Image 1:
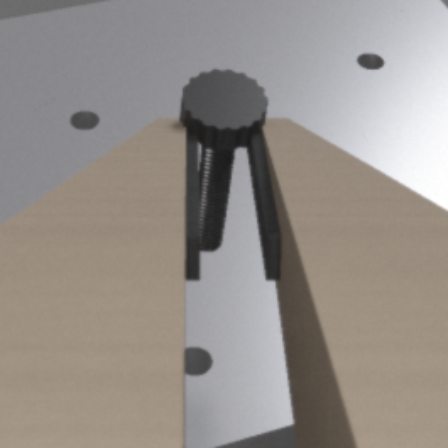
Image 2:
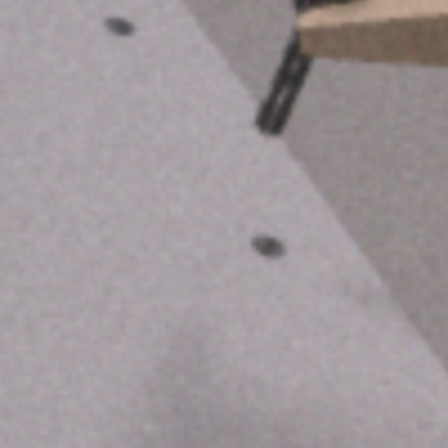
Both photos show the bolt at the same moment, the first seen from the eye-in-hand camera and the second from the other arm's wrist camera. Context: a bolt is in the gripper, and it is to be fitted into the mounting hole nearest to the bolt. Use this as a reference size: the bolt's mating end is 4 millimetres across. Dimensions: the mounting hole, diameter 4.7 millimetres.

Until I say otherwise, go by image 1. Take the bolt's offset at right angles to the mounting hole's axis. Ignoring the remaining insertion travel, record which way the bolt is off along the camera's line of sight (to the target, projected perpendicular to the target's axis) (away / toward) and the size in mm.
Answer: Away, 5 mm
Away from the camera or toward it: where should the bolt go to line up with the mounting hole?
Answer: Toward it
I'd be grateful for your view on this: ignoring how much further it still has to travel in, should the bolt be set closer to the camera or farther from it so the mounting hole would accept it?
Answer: closer
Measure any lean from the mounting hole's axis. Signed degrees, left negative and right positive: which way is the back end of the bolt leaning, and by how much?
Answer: +3°
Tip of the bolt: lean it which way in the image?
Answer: Right
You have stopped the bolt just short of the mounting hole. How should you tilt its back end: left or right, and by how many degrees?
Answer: Left, 3°
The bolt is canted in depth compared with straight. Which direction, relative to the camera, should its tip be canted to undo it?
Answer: Toward the camera
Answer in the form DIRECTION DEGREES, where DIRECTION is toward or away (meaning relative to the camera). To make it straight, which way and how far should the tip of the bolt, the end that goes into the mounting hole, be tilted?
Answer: toward 5
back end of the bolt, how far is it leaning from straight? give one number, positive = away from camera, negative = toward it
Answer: -5°
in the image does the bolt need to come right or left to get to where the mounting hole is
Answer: left
